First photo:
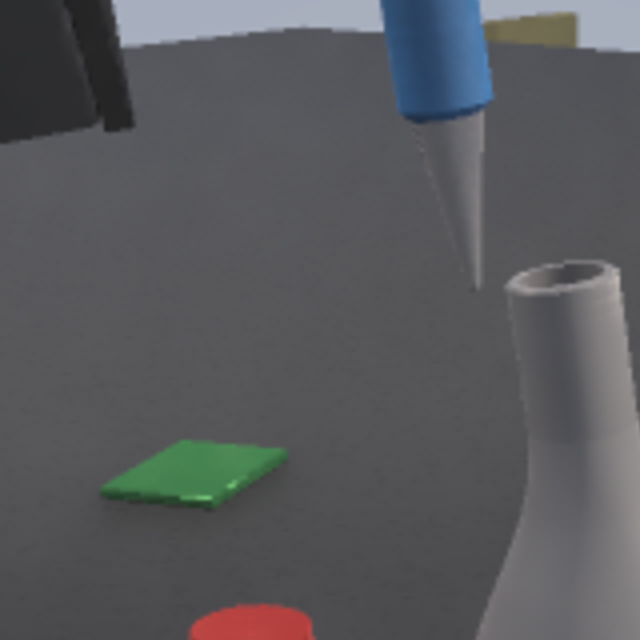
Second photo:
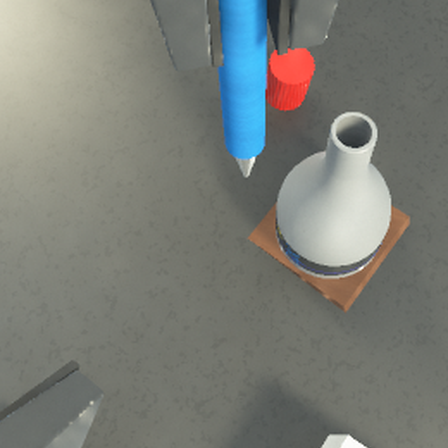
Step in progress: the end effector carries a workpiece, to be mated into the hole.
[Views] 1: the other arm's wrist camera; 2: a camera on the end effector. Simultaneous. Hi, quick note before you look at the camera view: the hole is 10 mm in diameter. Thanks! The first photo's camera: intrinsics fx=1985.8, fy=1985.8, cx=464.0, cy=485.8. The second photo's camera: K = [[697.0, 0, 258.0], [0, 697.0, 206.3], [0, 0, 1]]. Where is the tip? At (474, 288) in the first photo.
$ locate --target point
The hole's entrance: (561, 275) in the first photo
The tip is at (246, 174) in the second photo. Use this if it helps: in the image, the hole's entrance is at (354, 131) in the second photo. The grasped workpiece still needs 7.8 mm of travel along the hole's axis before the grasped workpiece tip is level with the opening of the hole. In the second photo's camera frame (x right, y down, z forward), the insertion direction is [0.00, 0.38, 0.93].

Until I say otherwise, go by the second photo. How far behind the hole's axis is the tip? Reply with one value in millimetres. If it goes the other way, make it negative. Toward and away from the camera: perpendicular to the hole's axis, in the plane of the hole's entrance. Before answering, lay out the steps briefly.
The second photo: tip at (246, 174), hole at (354, 131)
The first photo: tip at (474, 288), hole at (561, 275)
Let g be the gap along the axis, d the offset away from the second photo's camera, and s the offset to the right in the second photo
s ≈ -26.7 mm
In the second photo it looks -17.0 mm out along the axis: 0.49 g + 0.86 d + 0.12 s = -17.0
In the first photo it looks 0.0 mm out along the axis: 0.97 g + 0.18 d + 0.14 s = 0.0
Solving: g = 7.6 mm, d = -20.4 mm
Answer: -20.4
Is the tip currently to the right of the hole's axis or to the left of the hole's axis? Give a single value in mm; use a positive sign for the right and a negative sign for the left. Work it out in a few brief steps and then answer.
Tip at (246, 174), hole at (354, 131)
Gap along the axis ≈ 7.8 mm
Pushed straight in, it lands at (246, 187)
Its miss has a component of 99.4 px to the left
Scale that way ≈ 3.73 px/mm
Offset = 99.4 / 3.73 = 26.6 mm
Answer: -26.6
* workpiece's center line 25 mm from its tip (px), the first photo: (433, 29)
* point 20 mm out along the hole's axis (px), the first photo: (536, 100)
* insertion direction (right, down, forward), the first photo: [0.15, 0.93, 0.33]
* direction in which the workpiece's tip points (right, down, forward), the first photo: [0.15, 0.93, 0.33]
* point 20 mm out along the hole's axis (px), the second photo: (364, 92)
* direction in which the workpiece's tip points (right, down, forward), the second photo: [0.00, 0.38, 0.93]
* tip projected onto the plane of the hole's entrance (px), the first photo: (486, 364)
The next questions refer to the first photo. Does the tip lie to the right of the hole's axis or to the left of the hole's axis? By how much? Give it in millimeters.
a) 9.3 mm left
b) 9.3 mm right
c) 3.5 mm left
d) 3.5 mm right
a
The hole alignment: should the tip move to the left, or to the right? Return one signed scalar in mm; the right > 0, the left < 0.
9.3
